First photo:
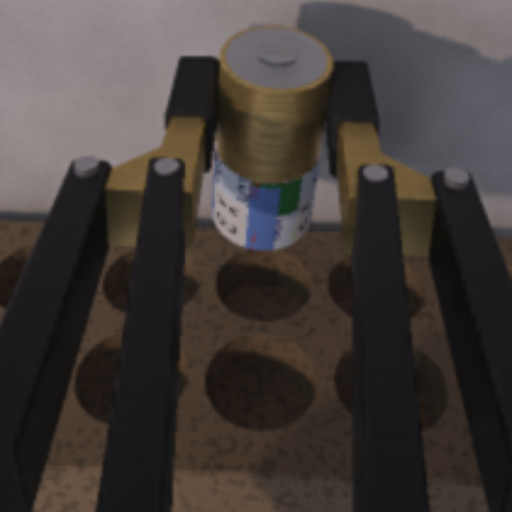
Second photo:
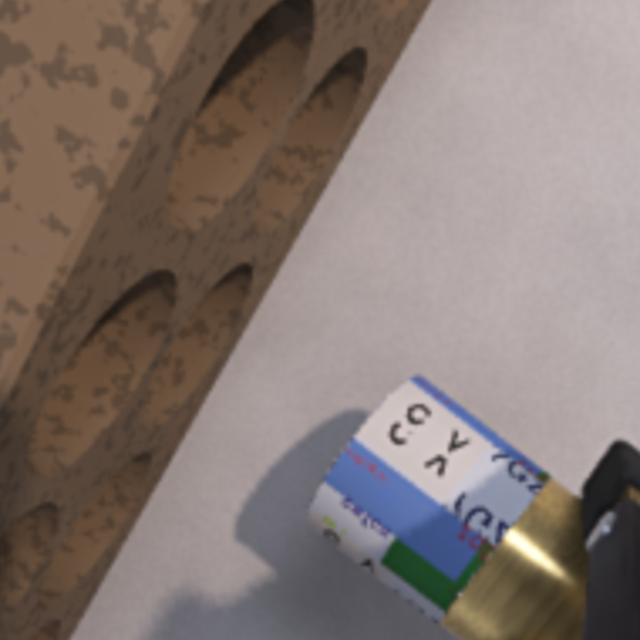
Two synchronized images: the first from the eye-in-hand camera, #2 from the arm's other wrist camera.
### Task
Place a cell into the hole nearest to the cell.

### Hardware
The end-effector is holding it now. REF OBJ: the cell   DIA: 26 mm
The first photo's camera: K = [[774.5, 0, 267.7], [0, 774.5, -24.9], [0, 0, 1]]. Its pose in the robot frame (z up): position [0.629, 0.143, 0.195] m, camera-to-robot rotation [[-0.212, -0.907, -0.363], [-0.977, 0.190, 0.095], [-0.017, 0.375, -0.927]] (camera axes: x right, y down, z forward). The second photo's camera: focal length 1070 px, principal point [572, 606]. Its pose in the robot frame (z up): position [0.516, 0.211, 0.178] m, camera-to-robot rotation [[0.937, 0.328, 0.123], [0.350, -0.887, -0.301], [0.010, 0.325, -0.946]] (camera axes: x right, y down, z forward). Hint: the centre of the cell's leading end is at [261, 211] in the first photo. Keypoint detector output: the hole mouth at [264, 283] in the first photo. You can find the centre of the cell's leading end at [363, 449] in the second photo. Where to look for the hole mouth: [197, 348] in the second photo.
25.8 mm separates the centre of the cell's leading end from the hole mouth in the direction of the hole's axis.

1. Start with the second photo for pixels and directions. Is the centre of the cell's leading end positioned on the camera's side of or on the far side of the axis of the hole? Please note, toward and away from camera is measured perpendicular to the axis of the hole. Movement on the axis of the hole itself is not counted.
camera's side
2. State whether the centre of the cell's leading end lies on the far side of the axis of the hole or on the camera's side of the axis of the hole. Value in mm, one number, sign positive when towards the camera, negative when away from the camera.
2
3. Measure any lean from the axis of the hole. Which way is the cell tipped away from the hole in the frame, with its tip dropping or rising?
rising
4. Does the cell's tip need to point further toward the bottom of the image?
Yes
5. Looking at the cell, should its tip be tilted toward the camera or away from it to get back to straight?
toward
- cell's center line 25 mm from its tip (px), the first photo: [268, 138]
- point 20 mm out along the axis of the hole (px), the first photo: [265, 224]
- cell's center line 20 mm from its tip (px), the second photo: [478, 537]
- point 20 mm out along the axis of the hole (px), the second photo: [325, 430]
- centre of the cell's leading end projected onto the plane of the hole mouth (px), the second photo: [197, 342]
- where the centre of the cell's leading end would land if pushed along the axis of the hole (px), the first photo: [259, 287]
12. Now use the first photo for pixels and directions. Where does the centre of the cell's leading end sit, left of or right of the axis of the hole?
left
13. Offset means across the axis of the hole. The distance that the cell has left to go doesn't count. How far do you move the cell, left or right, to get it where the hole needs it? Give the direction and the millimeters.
1 mm right
